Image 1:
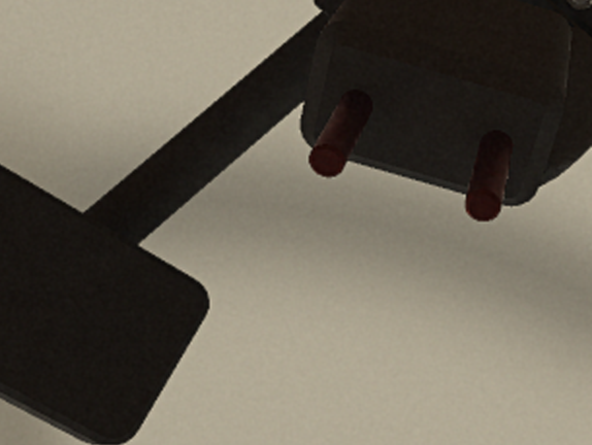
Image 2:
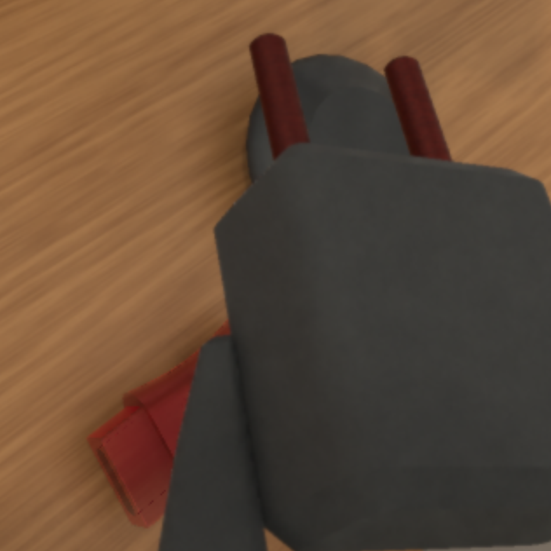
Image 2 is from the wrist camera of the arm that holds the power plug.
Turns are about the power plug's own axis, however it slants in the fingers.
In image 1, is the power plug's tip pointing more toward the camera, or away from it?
toward
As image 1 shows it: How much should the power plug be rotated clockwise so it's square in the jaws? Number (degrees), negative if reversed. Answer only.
27
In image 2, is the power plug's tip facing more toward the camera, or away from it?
away
